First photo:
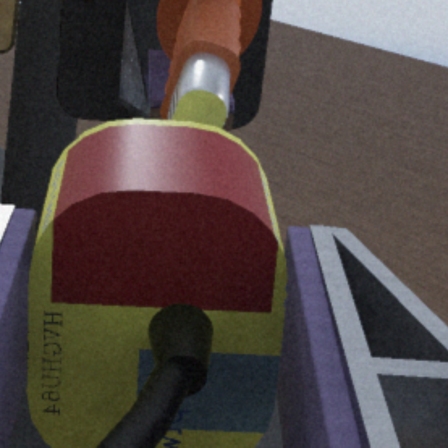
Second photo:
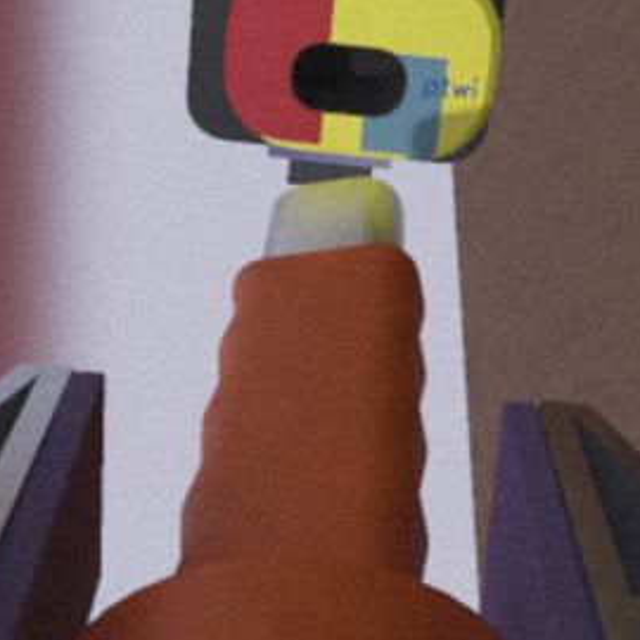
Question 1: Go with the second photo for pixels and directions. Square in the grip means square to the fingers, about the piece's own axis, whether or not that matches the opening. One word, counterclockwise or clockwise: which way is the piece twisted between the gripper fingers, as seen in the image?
counterclockwise

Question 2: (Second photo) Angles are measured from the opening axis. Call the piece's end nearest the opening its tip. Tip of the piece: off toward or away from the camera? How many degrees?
Toward, 5°

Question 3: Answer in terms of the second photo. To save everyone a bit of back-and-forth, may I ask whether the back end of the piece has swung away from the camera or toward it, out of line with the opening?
Away

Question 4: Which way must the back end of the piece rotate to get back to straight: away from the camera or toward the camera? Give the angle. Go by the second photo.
Toward the camera, 5°

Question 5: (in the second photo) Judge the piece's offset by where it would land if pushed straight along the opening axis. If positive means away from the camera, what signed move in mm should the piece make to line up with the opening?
-3 mm

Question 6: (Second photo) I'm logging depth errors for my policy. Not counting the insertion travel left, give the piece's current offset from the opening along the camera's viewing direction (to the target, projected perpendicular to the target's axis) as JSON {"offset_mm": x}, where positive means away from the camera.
{"offset_mm": 3}

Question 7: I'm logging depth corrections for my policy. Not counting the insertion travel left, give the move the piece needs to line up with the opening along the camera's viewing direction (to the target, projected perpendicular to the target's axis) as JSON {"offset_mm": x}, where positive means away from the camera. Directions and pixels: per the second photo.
{"offset_mm": -3}

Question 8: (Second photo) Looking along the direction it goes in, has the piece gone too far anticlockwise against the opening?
Yes
